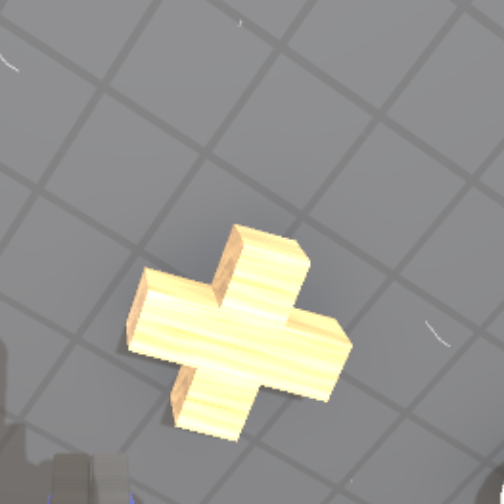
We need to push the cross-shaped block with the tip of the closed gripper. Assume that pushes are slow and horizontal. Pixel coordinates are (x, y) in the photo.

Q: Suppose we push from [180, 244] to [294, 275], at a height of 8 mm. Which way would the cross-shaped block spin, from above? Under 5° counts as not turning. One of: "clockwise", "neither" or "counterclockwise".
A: clockwise

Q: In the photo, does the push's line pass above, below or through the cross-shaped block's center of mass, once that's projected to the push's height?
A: Above it

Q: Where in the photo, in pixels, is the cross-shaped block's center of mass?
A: [235, 334]
